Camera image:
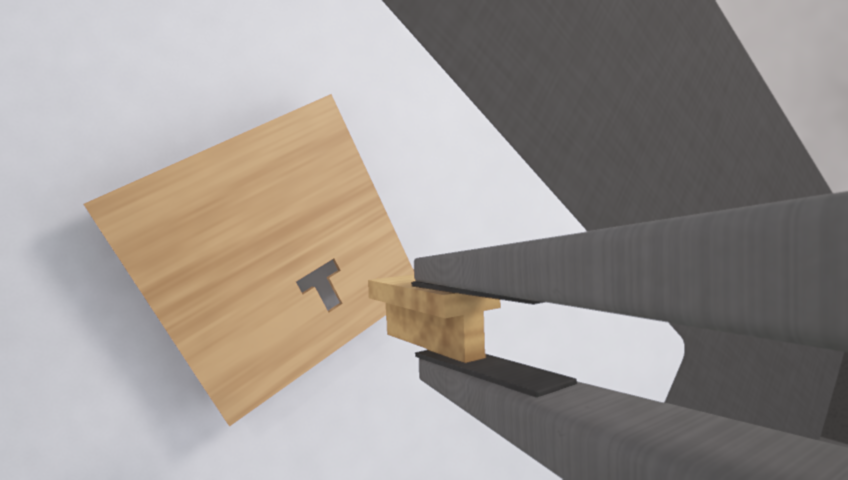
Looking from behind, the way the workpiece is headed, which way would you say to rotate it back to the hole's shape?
Counterclockwise.

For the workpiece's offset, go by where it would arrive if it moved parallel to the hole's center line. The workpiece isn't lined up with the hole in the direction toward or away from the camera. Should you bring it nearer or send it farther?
Farther

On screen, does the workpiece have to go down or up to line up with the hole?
Down

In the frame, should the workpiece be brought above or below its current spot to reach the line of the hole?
Below

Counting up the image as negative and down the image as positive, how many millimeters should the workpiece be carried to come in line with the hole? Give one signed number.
+0.9 mm
